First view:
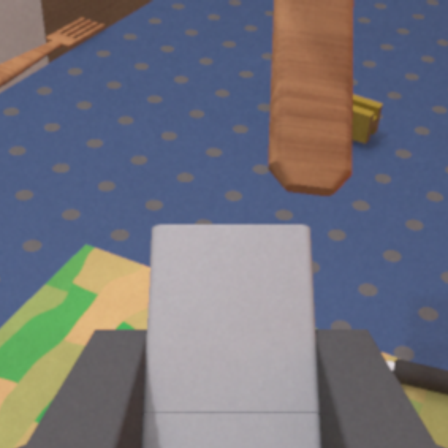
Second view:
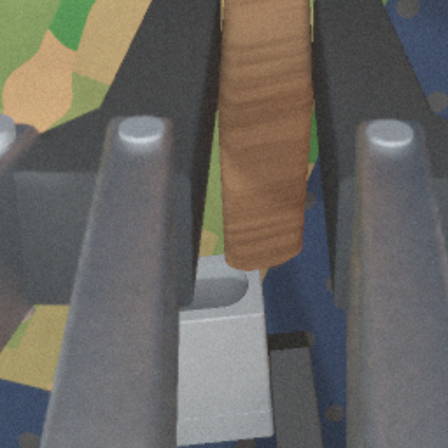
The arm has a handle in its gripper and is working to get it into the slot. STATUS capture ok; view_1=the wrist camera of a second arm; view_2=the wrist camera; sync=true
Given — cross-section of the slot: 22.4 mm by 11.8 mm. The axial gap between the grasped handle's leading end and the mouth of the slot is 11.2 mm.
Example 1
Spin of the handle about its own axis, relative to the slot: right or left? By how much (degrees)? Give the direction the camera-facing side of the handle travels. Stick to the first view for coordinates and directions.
10° right
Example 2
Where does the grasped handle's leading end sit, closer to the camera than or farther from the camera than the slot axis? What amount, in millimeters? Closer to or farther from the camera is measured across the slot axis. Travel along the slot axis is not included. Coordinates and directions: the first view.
3.0 mm closer
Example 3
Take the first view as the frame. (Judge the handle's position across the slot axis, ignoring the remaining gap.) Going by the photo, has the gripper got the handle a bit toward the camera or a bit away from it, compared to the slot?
A bit toward the camera, 3.0 mm.
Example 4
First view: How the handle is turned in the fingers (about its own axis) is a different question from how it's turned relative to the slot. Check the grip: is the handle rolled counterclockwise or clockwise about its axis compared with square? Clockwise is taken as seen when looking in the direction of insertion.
Counterclockwise
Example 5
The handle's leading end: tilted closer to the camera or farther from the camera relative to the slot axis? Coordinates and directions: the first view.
Farther
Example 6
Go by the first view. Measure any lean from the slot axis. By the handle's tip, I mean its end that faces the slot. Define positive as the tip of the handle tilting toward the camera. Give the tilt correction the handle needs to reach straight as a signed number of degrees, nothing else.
11
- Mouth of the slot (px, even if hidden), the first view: [231, 251]
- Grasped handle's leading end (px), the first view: [309, 190]
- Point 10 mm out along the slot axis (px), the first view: [231, 208]
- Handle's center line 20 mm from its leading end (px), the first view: [311, 96]
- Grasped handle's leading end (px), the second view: [263, 260]
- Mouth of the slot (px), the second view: [197, 287]
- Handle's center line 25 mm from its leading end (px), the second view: [264, 193]
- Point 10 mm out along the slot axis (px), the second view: [192, 256]
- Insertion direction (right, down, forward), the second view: [0.06, 0.81, 0.58]
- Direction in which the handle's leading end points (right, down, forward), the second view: [0.00, 0.69, 0.72]
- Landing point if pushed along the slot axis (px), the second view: [266, 294]
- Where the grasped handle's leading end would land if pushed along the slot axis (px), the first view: [312, 239]
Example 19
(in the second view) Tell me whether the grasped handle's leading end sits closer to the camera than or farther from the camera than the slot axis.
Closer
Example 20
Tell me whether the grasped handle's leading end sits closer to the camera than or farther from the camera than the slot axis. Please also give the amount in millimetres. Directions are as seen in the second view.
4.5 mm closer
